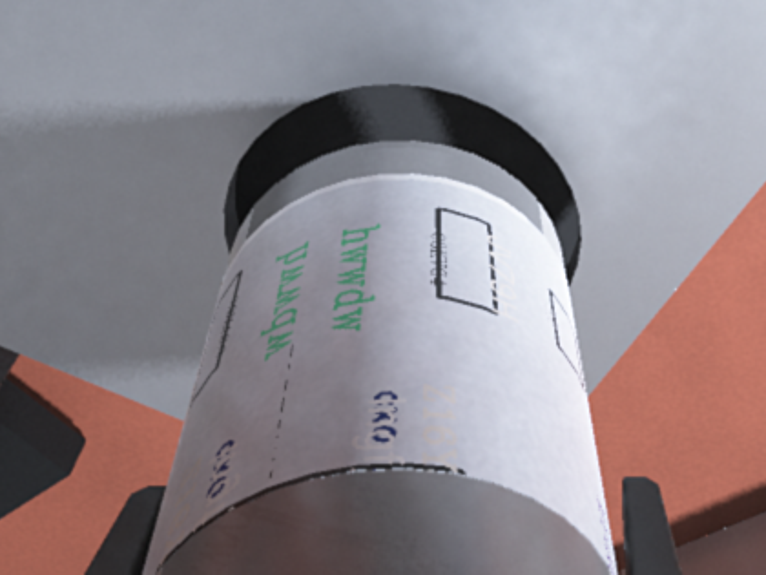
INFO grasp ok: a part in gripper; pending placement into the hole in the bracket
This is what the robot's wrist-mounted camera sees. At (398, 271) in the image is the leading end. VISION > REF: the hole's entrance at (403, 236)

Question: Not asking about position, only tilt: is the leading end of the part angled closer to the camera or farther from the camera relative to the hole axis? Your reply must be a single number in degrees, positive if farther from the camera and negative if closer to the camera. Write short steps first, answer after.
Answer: If it were straight, the part would be seen about 42° from end-on
It's seen about 38° from end-on
Its back end leans 42 - 38 = 4° closer to the camera, so its leading end points farther from the camera
So: +4
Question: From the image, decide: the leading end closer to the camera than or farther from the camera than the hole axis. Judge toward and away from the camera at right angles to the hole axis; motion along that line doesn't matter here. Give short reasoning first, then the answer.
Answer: Leading end at (398, 271), hole at (403, 236)
Gap along the axis ≈ 7.6 mm
Pushed straight in, it lands at (408, 225)
Its miss has a component of 12.6 px closer to the camera
Scale that way ≈ 7.08 px/mm
Offset = 12.6 / 7.08 = 1.8 mm
So: closer
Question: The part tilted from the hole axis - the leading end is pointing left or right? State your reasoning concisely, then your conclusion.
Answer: Leading end at (398, 271)
30 mm back along its center line: (387, 515)
If it were straight, that would be at (346, 529)
The difference has a component of 37.5 px right
At about 12.4 px/mm, that's 37.5 / 12.4 = 3.0 mm
Its back end leans asin(3.0 / 30) = 6° that way, so its leading end points left
So: left
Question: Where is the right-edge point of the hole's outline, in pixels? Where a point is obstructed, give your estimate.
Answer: (576, 267)
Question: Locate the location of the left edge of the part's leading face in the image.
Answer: (251, 256)
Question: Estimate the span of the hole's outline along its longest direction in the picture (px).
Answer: 358
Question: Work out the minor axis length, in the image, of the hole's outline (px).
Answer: 284
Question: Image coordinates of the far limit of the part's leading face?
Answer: (376, 385)
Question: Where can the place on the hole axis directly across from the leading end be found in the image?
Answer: (393, 284)
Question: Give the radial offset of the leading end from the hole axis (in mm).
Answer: 1.8
